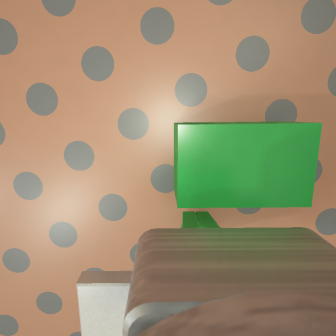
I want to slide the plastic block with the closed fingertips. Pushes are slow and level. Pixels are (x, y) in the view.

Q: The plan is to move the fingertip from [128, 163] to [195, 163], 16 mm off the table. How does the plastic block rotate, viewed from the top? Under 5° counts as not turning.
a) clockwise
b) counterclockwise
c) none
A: c
